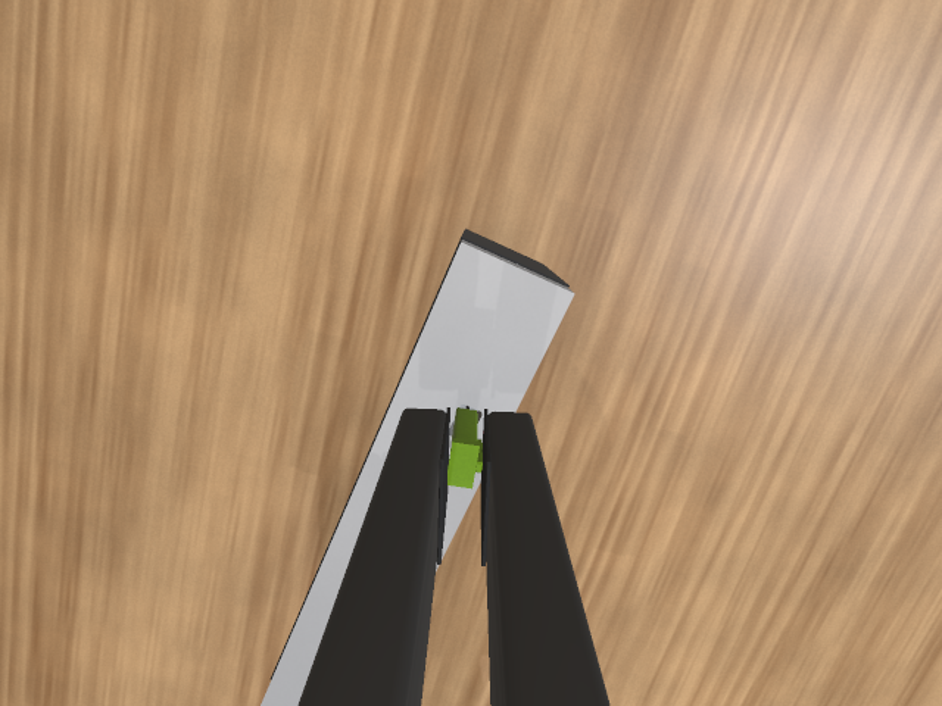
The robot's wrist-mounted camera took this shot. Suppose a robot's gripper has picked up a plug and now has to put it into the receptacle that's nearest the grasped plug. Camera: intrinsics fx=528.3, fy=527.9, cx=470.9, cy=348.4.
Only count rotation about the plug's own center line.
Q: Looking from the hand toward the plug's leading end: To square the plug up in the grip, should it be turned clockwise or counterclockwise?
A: counterclockwise
